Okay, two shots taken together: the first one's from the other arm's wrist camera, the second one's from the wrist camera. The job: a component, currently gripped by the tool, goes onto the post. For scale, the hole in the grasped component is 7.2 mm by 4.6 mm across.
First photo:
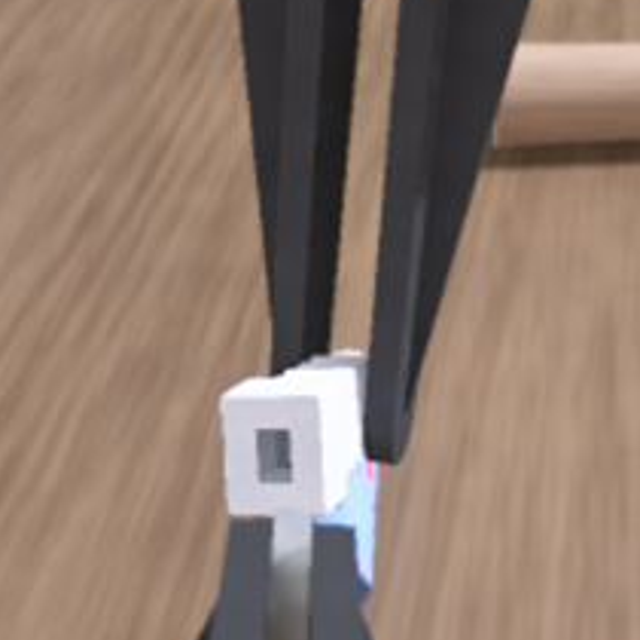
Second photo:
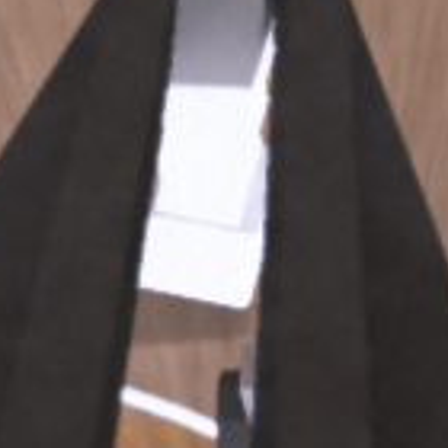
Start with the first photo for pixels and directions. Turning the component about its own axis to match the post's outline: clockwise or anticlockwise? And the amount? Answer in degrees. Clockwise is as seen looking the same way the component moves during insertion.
8 degrees anticlockwise

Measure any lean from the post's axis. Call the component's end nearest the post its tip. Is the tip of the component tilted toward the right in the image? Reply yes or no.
no

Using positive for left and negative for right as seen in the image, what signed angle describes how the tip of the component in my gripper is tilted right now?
15°

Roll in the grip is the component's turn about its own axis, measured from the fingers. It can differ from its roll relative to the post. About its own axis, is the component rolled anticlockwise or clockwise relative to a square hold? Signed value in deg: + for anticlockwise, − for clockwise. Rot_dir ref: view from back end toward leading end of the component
-8

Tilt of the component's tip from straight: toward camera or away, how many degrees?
Toward, 10°

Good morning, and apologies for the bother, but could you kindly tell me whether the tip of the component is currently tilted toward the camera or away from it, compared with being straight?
Toward
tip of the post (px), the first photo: (292, 535)
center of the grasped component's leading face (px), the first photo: (274, 456)
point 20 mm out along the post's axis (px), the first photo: (296, 462)
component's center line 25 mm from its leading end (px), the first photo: (321, 419)
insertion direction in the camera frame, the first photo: [-0.05, 0.53, -0.85]
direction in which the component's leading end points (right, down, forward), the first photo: [-0.29, 0.34, -0.89]
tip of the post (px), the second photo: (257, 365)
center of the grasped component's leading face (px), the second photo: (201, 251)
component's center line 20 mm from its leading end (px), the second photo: (216, 111)
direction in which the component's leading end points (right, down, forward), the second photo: [-0.06, 0.84, 0.54]
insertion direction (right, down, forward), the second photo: [0.20, 0.73, 0.66]
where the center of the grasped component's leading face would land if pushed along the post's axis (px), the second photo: (234, 364)
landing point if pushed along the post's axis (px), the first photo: (267, 536)

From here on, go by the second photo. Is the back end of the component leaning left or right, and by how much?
Right, 17°

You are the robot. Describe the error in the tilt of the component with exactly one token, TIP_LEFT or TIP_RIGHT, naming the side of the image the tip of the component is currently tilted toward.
TIP_LEFT
